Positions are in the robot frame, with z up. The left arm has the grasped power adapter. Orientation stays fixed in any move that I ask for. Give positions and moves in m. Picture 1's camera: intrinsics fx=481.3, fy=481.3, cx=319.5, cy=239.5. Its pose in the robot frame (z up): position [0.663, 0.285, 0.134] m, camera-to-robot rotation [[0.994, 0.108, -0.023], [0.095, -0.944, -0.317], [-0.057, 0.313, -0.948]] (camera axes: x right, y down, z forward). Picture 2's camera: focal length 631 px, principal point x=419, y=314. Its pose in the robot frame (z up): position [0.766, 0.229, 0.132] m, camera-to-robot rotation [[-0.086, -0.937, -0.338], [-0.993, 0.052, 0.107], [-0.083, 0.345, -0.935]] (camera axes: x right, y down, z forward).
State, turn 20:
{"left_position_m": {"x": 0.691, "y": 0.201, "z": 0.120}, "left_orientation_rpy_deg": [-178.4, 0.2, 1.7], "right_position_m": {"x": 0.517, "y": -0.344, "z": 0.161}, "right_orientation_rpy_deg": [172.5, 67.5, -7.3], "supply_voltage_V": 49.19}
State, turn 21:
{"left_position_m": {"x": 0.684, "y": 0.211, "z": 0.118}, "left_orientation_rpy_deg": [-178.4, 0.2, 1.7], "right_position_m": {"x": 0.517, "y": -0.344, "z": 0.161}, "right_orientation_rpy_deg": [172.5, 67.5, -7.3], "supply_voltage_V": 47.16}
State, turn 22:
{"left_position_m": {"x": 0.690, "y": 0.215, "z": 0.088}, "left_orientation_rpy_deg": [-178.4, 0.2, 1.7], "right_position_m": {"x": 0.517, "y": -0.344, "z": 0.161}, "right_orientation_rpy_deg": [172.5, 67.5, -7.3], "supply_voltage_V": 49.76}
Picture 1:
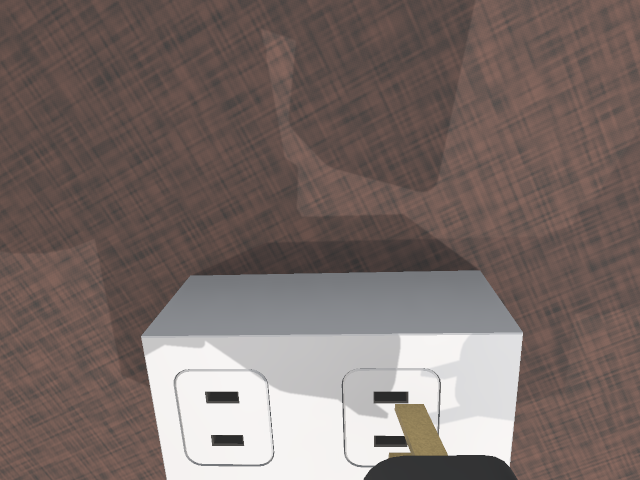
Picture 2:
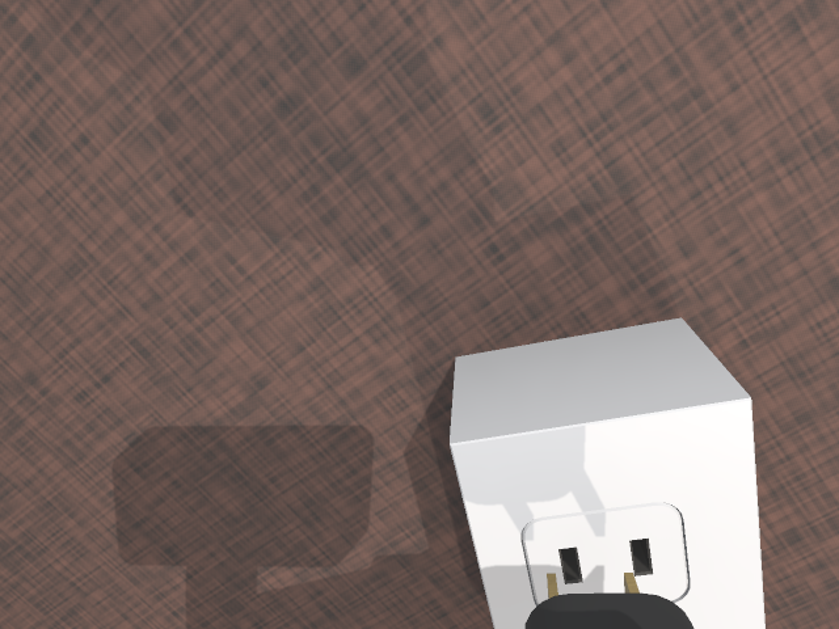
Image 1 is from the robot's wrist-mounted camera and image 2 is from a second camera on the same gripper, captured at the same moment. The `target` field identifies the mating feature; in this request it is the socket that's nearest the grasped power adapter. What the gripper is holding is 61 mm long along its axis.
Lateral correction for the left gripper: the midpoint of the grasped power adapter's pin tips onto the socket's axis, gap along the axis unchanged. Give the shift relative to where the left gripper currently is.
{"x": -0.002, "y": -0.004, "z": 0.000}

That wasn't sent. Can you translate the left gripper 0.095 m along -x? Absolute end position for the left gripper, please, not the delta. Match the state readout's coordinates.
{"x": 0.595, "y": 0.215, "z": 0.088}
